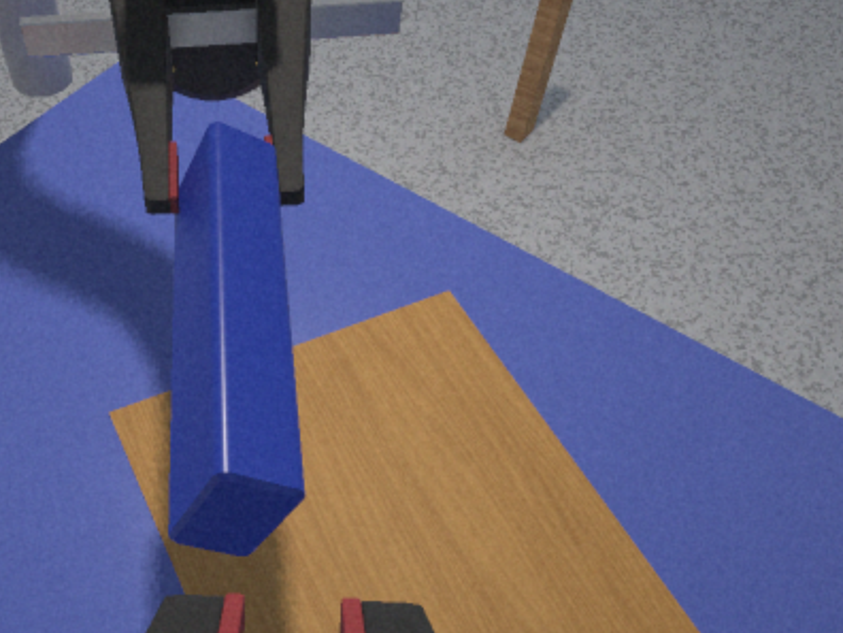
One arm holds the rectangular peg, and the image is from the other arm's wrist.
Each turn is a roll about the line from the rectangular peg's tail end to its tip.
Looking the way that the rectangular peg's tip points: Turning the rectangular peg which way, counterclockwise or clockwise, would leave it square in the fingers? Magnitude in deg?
28 degrees clockwise

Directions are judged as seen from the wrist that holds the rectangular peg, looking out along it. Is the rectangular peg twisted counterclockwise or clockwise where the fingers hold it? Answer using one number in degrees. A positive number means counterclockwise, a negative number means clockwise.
28
